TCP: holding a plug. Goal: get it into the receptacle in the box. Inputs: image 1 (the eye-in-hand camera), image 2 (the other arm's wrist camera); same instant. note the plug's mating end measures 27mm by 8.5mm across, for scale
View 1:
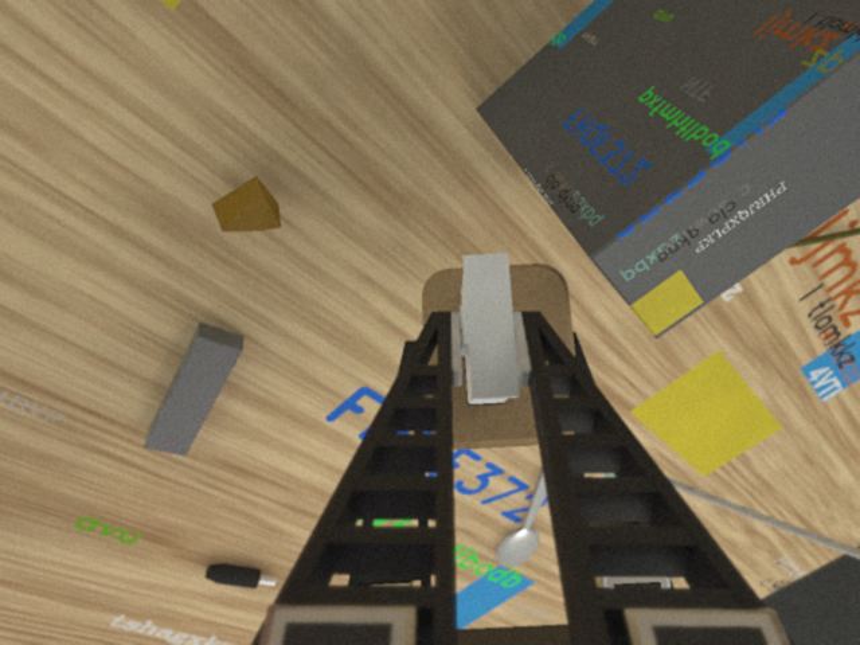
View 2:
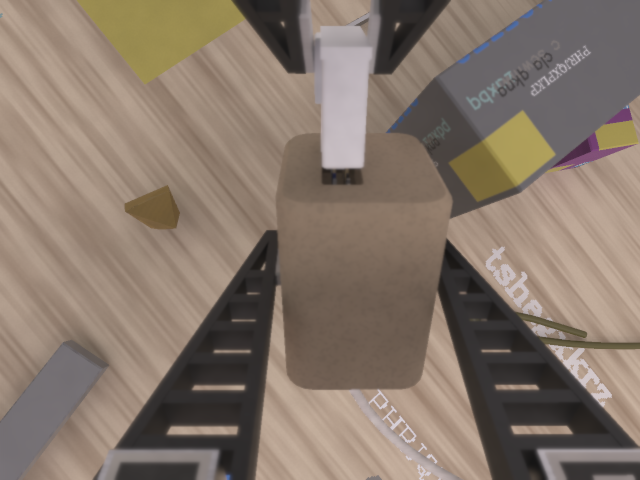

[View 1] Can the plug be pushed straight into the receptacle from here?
Yes. It's lined up and straight, so slide it straight in.
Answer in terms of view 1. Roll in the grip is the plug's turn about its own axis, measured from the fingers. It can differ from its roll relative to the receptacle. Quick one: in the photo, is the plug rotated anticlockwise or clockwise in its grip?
It's rotated anticlockwise in its grip.
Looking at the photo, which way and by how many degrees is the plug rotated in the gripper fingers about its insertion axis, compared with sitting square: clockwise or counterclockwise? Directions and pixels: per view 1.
counterclockwise, 3°
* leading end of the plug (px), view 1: (482, 344)
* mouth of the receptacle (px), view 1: (482, 347)
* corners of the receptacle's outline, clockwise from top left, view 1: (460, 292), (496, 290), (505, 404), (467, 406)
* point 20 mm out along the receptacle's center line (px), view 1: (488, 330)
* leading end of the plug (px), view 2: (340, 145)
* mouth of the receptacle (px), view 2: (340, 160)
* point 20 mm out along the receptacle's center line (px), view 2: (342, 69)
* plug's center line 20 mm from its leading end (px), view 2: (342, 51)
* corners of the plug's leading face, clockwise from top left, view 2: (321, 126), (355, 126), (363, 168), (321, 168)
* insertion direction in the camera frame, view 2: [0.00, 0.84, 0.54]
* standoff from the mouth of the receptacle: 3.5 mm
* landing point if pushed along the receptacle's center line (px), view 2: (339, 160)
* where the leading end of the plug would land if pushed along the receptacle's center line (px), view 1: (481, 347)
